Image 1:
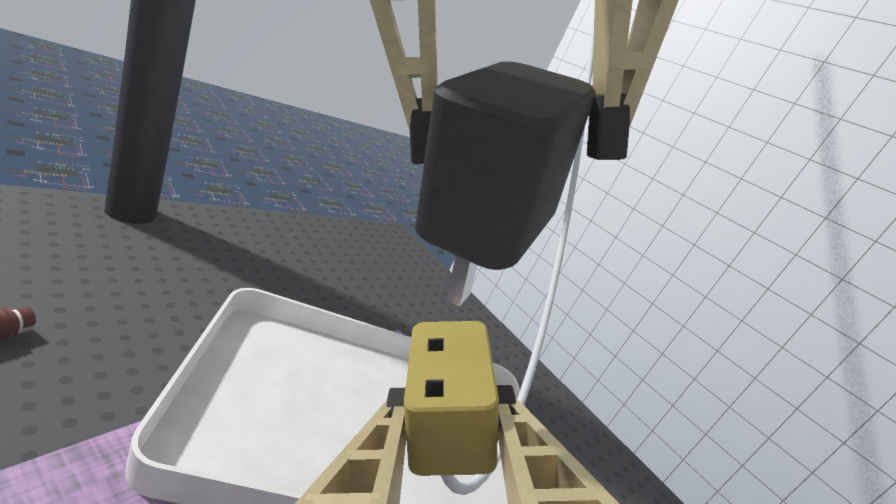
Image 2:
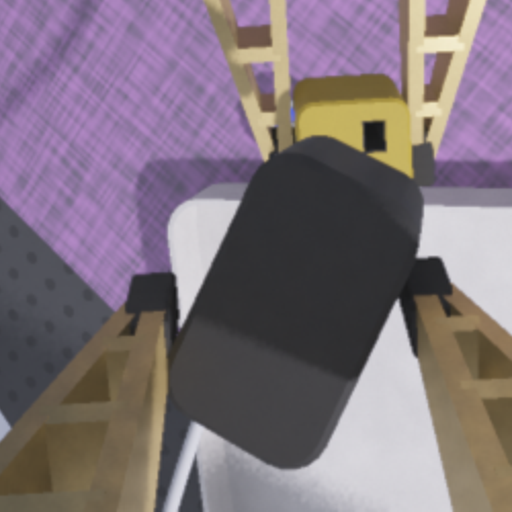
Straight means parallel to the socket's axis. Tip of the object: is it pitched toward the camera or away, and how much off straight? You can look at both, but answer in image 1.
Away, 14°
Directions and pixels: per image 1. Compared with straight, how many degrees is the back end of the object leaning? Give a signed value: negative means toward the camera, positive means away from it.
-14°
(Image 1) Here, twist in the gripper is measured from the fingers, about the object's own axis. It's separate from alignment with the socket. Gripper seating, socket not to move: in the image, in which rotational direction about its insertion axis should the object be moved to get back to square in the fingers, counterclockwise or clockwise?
Counterclockwise
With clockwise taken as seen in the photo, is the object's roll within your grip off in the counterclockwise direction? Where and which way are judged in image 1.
No
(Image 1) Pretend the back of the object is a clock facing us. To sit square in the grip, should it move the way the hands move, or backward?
It should move backward, 29°.
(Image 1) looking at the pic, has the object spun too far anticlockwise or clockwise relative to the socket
clockwise
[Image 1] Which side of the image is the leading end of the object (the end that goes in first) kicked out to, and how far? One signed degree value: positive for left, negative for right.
10°
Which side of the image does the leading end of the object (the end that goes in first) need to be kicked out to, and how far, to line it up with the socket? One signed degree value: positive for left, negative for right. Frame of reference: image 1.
-10°
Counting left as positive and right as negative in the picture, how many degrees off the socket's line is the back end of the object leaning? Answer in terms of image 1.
-10°
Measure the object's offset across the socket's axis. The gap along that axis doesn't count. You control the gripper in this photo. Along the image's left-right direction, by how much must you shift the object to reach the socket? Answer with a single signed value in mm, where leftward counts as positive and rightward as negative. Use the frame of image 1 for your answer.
+12.2 mm
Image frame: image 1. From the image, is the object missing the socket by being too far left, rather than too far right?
No
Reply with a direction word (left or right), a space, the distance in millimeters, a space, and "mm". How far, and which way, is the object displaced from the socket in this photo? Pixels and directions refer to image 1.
right 12.2 mm
